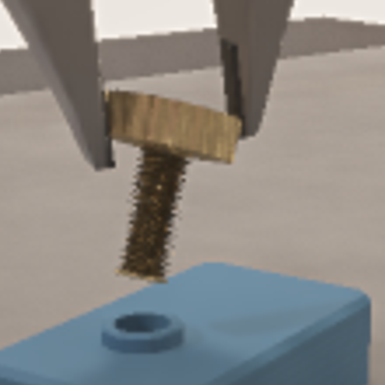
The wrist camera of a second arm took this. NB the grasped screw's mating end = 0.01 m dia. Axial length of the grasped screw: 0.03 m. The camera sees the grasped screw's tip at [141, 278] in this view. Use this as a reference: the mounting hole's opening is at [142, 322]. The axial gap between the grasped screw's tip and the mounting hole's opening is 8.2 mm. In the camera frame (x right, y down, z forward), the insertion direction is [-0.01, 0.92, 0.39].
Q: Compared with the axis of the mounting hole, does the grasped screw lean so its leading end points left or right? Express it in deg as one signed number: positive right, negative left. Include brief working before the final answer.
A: Leading end at [141, 278]
30 mm back along its center line: [173, 109]
If it were straight, that would be at [134, 107]
The difference has a component of 39.8 px right
At about 5.89 px/mm, that's 39.8 / 5.89 = 6.8 mm
Its rear end leans asin(6.8 / 30) = 13° that way, so its leading end points left
Final answer: -13

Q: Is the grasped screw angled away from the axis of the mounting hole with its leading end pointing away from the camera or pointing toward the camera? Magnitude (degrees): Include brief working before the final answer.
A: If it were straight, the grasped screw would be seen about 72° from end-on
It's seen about 88° from end-on
Its rear end leans 88 - 72 = 16° away from the camera, so its leading end points toward the camera
Final answer: toward, 16°
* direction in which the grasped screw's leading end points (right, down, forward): [-0.20, 0.98, 0.10]
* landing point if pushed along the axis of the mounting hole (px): [143, 322]
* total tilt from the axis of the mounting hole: 20°
